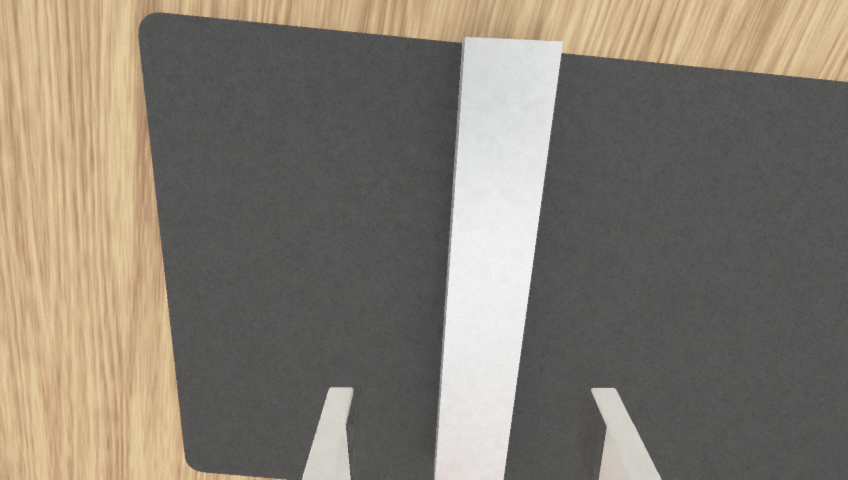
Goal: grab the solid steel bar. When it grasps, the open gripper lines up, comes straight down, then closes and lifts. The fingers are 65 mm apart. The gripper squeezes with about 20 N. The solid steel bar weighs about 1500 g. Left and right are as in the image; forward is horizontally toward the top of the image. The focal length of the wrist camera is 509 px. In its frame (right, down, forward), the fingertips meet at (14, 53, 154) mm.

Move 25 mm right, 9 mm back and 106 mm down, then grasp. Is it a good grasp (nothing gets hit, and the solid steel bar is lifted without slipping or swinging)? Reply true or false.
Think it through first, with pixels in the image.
Open fingertips: (441, 281) and (571, 281)
Their height above the table: 4 mm
Way in: clear.
The fingers overlap it by 18 mm from their tips.
Width at the pads: 37 mm
Once gripped, the pads press on it head-on.
Weight: about 1500 g
Center of mass: (484, 297), 5 mm horizontally from the middle of where it's gripped
The pads can hold that.
Answer: true
